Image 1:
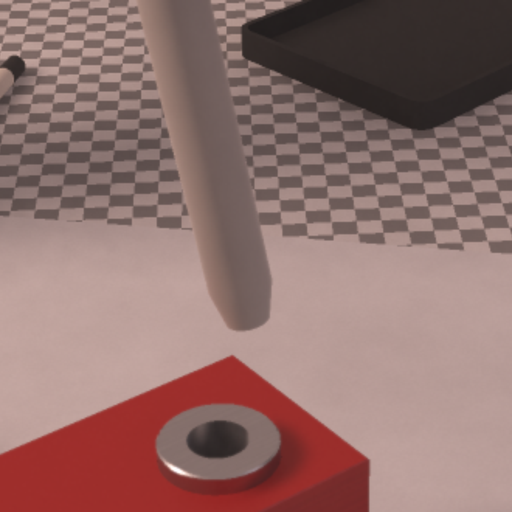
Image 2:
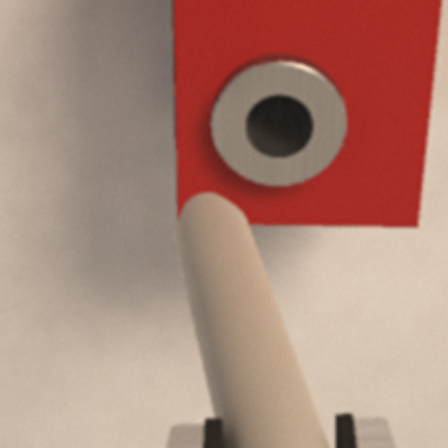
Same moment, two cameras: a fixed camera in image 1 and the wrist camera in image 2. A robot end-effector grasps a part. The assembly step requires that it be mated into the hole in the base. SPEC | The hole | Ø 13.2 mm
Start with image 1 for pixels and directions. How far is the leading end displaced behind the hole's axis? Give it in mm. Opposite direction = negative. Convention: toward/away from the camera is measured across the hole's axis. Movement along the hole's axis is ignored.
-10.8
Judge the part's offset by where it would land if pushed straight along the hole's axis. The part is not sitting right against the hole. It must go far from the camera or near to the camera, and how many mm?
Far from the camera, by 10.8 mm.
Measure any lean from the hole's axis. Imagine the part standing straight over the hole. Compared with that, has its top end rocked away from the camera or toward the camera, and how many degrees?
Away from the camera, 4 degrees.
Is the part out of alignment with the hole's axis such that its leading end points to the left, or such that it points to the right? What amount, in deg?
Right, 9°
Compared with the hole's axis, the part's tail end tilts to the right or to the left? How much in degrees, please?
Left, 9°
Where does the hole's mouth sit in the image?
(218, 439)
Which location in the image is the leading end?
(247, 319)
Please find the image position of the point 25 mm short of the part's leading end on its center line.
(220, 200)
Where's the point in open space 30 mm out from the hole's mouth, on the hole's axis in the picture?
(210, 317)
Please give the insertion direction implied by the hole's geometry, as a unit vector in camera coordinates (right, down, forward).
[0.02, 0.79, 0.62]
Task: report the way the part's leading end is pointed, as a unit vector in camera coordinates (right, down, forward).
[0.18, 0.81, 0.56]
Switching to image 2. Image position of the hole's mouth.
(279, 126)
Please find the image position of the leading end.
(206, 216)
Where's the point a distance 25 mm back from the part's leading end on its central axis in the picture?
(225, 282)
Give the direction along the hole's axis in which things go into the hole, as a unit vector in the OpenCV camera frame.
[-0.03, -0.55, 0.84]
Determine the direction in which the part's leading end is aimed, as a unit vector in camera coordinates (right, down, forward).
[-0.18, -0.46, 0.87]
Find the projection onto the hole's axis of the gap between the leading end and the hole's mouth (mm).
36.1 mm
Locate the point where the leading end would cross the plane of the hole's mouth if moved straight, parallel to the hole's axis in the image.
(211, 125)
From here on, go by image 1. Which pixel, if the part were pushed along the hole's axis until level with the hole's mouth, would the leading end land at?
(254, 469)
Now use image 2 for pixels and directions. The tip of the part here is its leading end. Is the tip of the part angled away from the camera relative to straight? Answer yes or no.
yes
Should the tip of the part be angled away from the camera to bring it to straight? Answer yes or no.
no
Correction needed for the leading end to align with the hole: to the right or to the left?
Right
